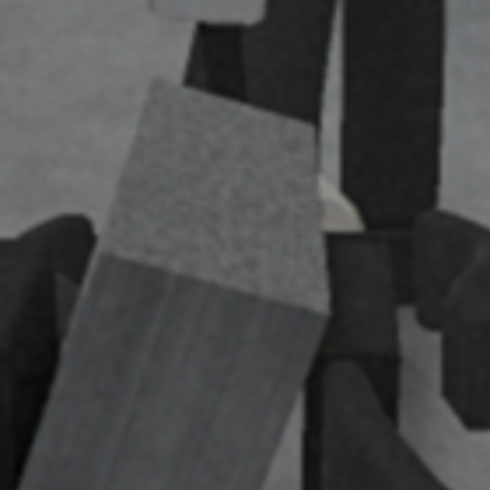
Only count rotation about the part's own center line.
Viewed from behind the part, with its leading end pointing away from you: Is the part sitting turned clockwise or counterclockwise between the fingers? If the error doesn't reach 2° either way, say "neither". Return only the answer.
Clockwise
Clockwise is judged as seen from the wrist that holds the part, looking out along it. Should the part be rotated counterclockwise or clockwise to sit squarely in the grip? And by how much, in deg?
18° counterclockwise
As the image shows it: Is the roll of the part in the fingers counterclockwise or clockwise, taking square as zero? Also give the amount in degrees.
18° clockwise
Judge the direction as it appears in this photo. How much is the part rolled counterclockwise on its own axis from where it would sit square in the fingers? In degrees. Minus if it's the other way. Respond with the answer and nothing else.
-18
